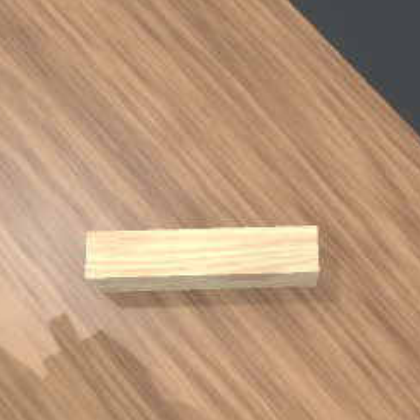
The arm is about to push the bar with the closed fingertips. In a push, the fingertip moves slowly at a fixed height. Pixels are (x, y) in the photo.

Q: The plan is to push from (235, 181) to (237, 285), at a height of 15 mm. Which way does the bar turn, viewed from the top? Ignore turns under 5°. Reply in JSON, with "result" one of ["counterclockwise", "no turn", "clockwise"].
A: {"result": "clockwise"}
